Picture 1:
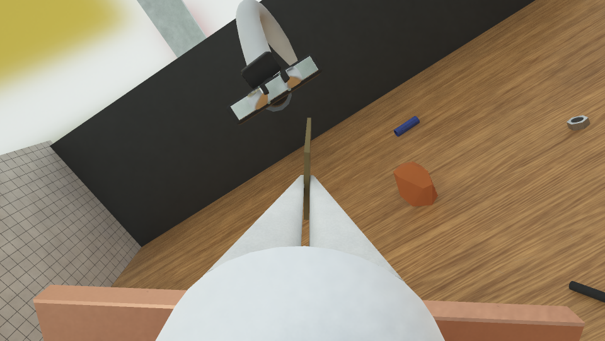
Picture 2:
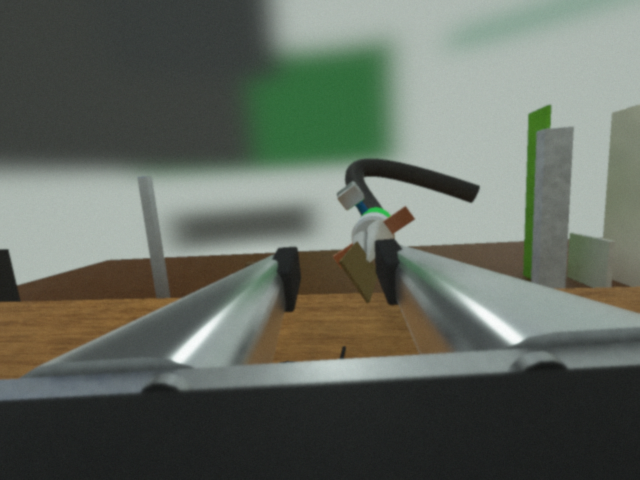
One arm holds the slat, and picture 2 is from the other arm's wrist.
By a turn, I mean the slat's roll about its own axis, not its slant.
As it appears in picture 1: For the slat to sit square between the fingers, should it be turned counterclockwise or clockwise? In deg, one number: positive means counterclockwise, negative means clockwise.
-1
